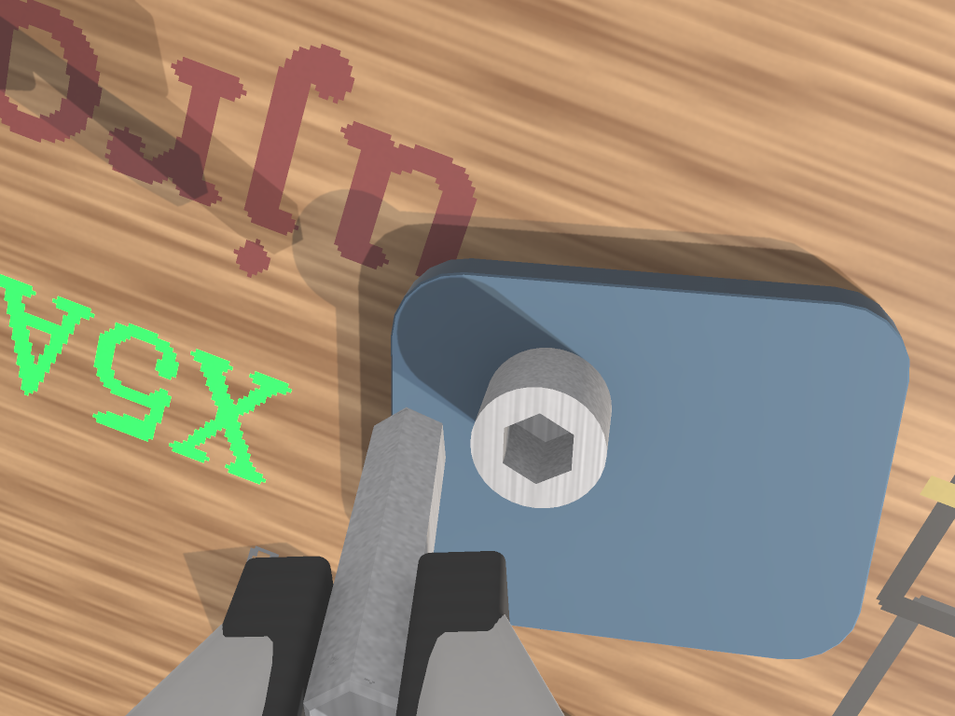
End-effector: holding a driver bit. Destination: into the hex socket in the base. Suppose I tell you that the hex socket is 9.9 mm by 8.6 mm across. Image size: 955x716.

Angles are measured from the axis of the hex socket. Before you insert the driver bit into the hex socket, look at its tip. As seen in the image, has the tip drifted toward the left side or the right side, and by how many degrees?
The left side, 8 degrees

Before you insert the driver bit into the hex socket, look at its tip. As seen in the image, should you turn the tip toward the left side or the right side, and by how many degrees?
The right side, 8 degrees

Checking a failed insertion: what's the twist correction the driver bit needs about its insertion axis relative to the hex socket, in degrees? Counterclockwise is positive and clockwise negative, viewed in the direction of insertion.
-5°

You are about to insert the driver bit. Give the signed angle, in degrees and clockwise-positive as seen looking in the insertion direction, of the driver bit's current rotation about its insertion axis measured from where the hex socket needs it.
-5°

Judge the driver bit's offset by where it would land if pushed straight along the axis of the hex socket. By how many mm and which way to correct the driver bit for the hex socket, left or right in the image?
15 mm right

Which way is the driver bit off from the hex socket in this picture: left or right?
left
